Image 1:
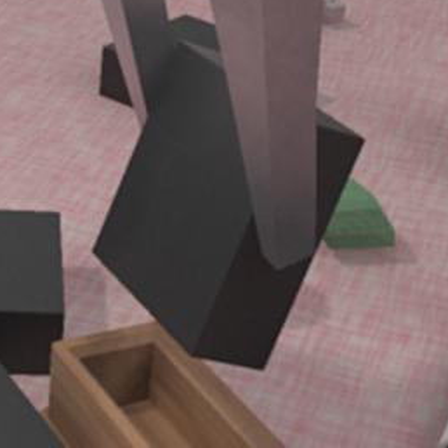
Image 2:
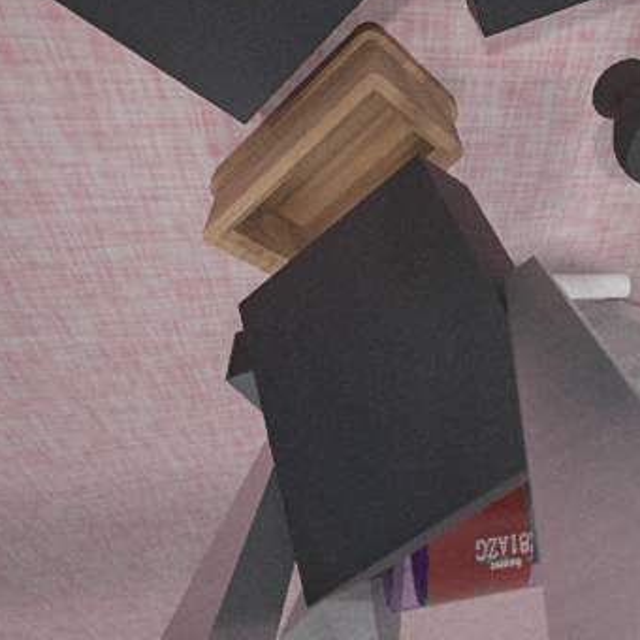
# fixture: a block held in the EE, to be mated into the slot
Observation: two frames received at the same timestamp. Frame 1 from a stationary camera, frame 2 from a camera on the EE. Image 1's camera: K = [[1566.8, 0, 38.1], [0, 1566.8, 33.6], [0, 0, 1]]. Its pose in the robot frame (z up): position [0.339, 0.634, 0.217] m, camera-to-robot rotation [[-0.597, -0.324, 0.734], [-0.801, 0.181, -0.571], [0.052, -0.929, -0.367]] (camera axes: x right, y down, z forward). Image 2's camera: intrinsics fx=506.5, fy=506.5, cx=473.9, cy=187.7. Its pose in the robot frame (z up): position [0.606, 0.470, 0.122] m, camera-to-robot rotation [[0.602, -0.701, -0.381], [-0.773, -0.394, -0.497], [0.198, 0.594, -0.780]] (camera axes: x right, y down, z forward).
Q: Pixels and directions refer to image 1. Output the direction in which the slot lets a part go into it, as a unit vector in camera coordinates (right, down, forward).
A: [-0.05, 0.93, 0.37]
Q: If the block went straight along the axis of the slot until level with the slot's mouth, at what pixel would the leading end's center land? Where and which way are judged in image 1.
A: (165, 387)
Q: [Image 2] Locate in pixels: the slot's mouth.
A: (333, 195)
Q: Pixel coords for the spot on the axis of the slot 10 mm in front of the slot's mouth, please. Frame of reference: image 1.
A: (173, 361)
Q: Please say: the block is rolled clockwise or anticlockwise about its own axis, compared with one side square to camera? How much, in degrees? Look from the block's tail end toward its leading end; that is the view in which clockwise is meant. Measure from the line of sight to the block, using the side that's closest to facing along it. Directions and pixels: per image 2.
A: anticlockwise, 31°
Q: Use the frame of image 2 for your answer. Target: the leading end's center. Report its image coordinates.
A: (355, 242)
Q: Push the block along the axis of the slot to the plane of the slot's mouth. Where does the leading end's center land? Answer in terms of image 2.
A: (353, 185)
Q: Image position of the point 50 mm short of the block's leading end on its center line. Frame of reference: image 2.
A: (461, 506)
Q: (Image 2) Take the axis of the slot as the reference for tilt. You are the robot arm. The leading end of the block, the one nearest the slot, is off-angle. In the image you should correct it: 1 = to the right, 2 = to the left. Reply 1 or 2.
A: 1
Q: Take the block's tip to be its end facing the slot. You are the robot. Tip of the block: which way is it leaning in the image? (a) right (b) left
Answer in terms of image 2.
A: b
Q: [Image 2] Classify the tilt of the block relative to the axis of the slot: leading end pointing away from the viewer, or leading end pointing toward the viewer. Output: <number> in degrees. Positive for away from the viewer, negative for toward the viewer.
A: -13
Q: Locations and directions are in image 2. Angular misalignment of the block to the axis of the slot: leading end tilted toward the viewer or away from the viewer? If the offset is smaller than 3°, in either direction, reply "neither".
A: toward
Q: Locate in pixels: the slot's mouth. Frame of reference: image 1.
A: (169, 401)
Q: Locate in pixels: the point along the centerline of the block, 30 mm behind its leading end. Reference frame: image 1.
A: (227, 180)
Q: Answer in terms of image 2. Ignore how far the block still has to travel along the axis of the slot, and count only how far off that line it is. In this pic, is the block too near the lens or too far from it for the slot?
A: Too near
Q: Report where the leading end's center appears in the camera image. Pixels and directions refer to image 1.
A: (172, 309)
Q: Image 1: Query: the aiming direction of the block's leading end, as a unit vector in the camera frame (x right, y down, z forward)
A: [-0.36, 0.92, 0.17]
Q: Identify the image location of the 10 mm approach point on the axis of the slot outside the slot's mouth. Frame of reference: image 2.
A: (332, 223)
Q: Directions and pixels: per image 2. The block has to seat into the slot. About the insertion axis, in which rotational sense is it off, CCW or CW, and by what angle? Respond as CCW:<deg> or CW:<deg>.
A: CW:3
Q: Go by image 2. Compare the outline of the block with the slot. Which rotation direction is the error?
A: Clockwise
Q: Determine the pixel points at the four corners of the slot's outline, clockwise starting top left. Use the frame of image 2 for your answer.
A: (231, 235), (375, 100), (437, 153), (298, 271)
